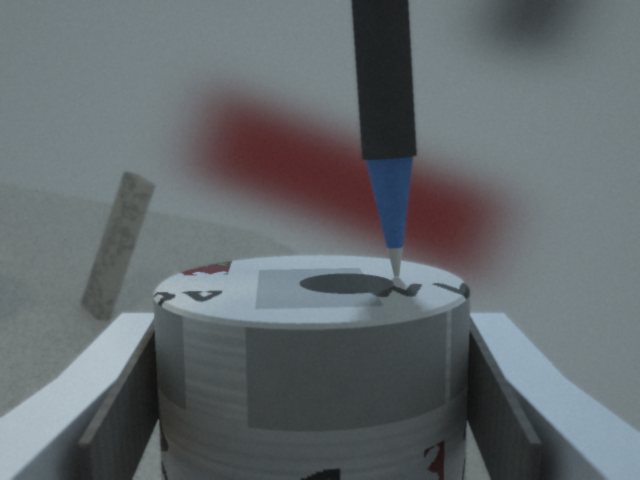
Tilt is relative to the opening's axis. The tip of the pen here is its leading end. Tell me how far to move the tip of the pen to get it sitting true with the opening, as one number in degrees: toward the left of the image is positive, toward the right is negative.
4°
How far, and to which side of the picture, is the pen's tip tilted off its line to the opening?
4° to the right
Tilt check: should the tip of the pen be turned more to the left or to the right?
left
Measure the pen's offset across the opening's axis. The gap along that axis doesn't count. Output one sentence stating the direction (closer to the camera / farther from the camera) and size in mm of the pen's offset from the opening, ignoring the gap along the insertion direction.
The pen is 4 mm farther from the camera.
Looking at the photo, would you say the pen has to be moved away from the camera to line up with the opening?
No
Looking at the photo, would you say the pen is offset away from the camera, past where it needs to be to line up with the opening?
Yes
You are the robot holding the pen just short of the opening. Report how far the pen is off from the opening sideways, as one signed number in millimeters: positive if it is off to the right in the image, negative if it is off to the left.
+7 mm
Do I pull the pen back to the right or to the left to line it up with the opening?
left
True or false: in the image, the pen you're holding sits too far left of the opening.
False
